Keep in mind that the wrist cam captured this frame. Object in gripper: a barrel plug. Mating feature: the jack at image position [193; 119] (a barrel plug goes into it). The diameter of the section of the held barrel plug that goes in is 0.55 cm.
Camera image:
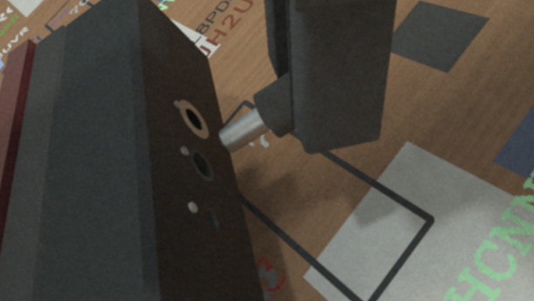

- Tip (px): [223, 143]
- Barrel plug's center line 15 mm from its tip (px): [284, 105]
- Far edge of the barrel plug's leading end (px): [226, 141]
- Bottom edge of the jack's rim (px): [201, 130]
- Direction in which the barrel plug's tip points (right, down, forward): [-0.84, 0.52, 0.15]
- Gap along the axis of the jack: 5.8 mm
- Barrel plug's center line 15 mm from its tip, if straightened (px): [283, 105]
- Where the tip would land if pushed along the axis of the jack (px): [201, 157]
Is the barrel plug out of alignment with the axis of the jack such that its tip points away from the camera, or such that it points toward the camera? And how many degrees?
Toward, 1 deg
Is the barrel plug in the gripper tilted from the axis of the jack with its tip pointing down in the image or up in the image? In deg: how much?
Up, 1 deg
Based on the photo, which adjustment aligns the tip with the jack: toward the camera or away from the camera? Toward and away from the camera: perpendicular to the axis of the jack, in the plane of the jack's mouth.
Away
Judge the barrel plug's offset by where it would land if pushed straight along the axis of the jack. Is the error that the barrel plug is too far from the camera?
No
